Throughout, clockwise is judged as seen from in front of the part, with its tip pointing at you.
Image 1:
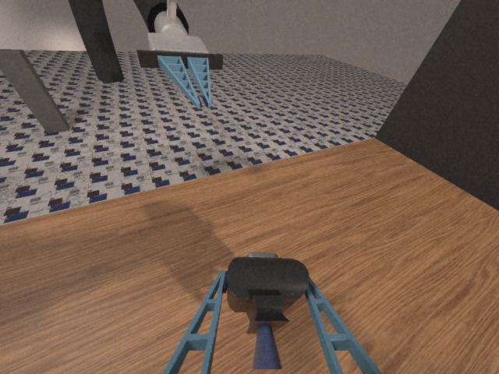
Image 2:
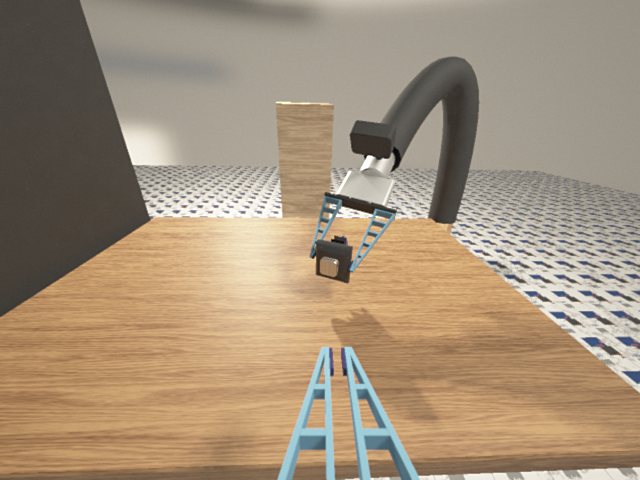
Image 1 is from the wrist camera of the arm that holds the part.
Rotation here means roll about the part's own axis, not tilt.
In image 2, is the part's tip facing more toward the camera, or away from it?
toward
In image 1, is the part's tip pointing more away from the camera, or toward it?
away
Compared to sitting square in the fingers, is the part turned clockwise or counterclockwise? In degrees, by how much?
6° counterclockwise
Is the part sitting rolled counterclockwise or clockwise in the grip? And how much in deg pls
6° counterclockwise
